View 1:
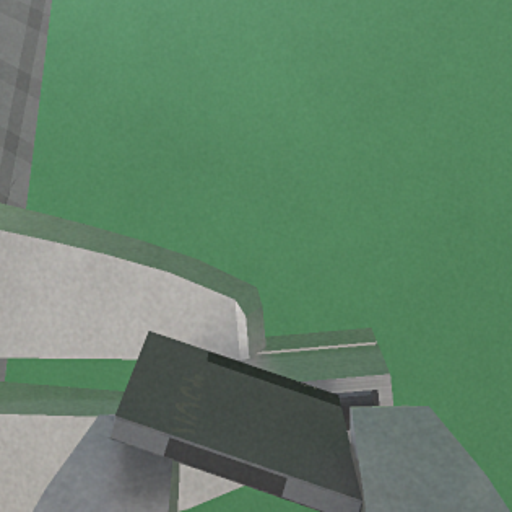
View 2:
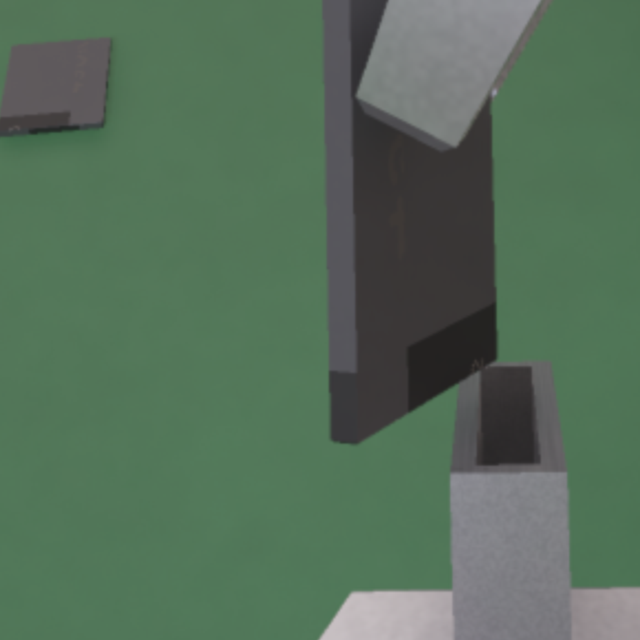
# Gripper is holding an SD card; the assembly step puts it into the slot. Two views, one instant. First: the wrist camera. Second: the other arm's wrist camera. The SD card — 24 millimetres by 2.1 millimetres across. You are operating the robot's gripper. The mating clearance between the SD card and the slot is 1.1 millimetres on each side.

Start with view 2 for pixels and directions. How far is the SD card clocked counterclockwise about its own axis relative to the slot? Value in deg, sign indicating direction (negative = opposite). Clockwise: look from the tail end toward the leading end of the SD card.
-23
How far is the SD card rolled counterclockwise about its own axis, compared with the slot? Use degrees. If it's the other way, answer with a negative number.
-23
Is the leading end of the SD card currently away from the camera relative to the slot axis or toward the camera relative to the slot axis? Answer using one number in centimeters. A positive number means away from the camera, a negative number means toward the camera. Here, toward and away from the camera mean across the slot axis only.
-0.31
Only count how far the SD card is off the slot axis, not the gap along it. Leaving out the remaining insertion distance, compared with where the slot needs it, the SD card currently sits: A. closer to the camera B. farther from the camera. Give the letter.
A
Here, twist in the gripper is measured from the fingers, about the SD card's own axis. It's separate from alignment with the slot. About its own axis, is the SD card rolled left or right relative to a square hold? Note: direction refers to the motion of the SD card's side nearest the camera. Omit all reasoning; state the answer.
Left
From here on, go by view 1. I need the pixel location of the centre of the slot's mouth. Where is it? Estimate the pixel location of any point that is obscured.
(272, 417)
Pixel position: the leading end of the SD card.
(240, 370)
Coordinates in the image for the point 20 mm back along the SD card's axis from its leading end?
(237, 426)
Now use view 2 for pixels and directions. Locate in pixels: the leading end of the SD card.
(422, 398)
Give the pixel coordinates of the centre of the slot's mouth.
(507, 410)
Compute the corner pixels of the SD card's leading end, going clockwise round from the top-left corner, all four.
(330, 443), (474, 359), (497, 361), (358, 446)
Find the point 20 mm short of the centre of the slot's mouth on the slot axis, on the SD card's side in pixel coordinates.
(500, 144)
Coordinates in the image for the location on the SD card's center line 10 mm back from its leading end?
(419, 260)
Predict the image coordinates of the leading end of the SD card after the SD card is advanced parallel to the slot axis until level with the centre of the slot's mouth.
(422, 423)
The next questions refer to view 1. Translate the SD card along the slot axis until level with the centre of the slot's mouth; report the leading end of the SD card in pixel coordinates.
(240, 366)
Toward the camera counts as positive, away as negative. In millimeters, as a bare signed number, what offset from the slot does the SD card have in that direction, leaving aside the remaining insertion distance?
5.9
